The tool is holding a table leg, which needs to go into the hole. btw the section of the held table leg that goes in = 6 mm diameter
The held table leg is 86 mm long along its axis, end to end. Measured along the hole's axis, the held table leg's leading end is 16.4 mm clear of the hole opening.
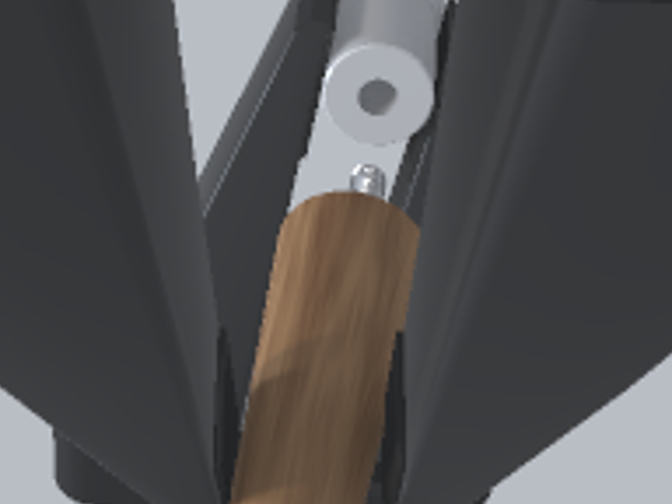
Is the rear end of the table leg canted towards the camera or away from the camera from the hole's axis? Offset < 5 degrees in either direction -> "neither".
neither
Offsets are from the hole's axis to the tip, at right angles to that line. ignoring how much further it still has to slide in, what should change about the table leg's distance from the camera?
make it closer
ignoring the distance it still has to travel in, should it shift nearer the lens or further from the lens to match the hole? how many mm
nearer the lens, 3.5 mm
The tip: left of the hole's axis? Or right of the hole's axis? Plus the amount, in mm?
Left, 0.3 mm
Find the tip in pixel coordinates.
(369, 179)
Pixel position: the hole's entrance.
(377, 97)
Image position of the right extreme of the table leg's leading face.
(387, 181)
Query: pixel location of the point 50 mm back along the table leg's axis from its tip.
(315, 417)
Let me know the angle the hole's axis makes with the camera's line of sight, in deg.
34 degrees
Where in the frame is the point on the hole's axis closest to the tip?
(372, 161)
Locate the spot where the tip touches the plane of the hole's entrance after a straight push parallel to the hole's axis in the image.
(374, 116)
